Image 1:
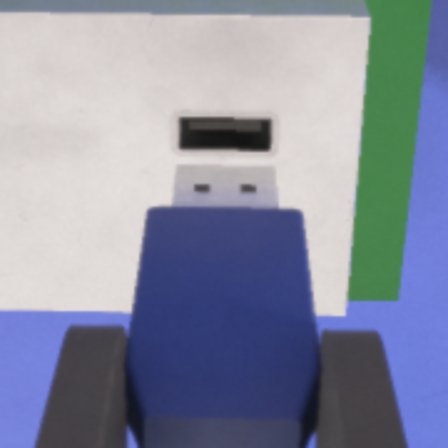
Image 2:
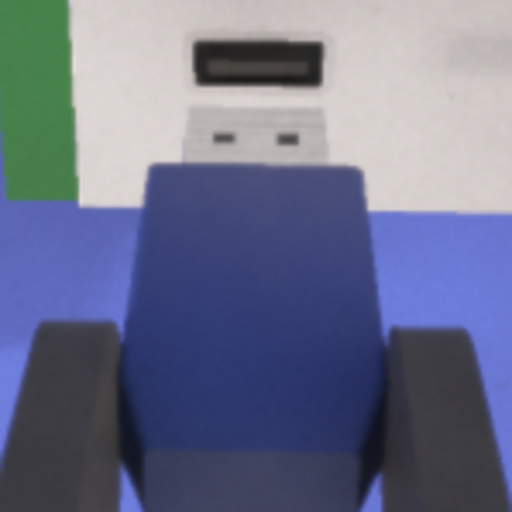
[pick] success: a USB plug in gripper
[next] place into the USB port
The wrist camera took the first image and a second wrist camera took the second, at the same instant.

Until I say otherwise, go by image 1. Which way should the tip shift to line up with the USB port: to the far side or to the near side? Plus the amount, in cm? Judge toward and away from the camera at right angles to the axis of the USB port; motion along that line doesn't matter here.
Far side, 0.01 cm
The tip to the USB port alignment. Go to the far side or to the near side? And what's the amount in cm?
Far side, 0.01 cm
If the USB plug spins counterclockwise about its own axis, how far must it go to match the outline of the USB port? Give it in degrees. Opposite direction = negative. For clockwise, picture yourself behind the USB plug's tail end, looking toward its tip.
0
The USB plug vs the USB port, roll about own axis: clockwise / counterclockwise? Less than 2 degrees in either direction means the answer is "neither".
neither
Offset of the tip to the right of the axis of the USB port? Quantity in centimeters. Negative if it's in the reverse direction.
0.01
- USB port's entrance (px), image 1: (224, 134)
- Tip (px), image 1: (225, 180)
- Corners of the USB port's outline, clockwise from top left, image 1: (177, 116), (272, 117), (271, 151), (177, 150)
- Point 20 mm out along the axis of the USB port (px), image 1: (223, 216)
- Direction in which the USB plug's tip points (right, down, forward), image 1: [0.02, -0.44, 0.90]
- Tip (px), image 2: (255, 128)
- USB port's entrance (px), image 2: (258, 63)
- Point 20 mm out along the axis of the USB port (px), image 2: (257, 175)
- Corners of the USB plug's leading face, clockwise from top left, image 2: (187, 104), (325, 106), (323, 151), (188, 149)
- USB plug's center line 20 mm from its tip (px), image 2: (254, 263)
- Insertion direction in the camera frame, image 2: [0.02, -0.42, 0.91]
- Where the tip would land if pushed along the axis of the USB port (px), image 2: (256, 64)
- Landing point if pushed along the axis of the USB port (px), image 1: (225, 133)
